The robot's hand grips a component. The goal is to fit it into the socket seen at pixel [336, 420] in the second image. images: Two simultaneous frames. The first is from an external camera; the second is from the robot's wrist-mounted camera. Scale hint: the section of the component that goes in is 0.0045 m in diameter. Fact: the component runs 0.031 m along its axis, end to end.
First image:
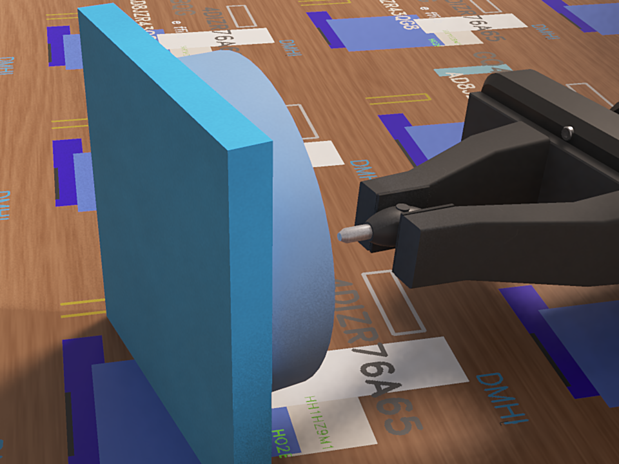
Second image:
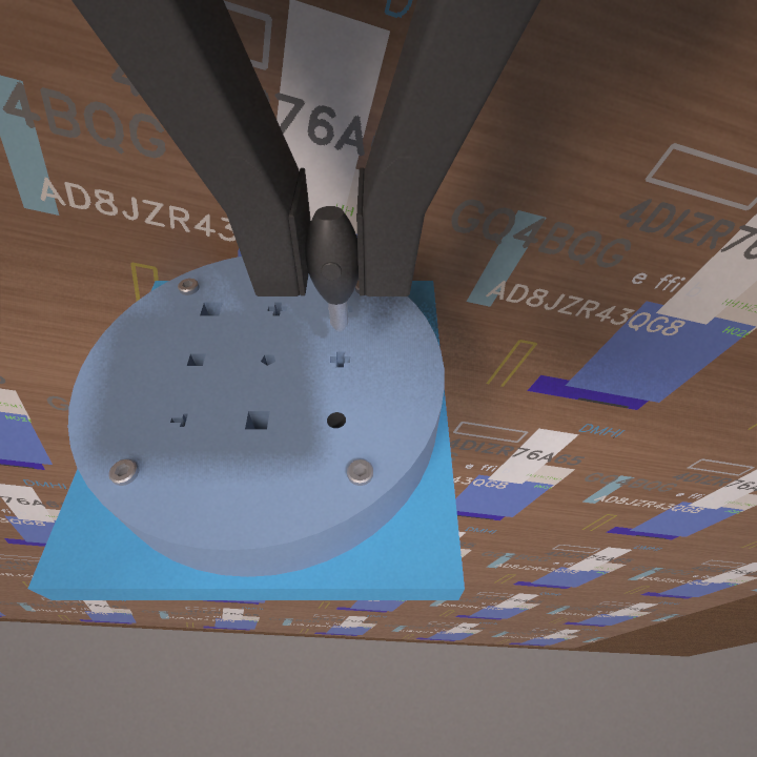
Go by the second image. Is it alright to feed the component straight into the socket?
No. Tilt the component's back end 5 degrees closer to the camera, pivoting on its tip. Move the component 0.3 cm left and 1.6 cm closer to the camera. Then guide it straight in.

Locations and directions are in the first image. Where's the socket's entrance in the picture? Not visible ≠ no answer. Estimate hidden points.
[284, 200]

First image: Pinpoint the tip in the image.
[339, 236]

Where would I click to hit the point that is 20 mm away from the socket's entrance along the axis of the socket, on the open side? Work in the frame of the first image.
[346, 184]

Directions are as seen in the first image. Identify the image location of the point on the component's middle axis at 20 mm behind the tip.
[396, 226]

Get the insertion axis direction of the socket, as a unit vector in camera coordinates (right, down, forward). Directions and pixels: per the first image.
[-0.88, 0.23, -0.42]

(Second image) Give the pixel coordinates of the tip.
[340, 328]

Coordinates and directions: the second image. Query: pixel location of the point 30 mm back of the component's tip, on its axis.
[329, 217]

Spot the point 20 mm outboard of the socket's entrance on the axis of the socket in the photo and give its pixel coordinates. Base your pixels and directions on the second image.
[330, 372]

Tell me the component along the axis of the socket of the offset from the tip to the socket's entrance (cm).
1.7 cm

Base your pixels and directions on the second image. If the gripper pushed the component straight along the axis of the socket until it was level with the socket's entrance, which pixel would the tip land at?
[343, 372]

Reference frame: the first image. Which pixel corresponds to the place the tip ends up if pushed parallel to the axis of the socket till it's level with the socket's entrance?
[285, 251]
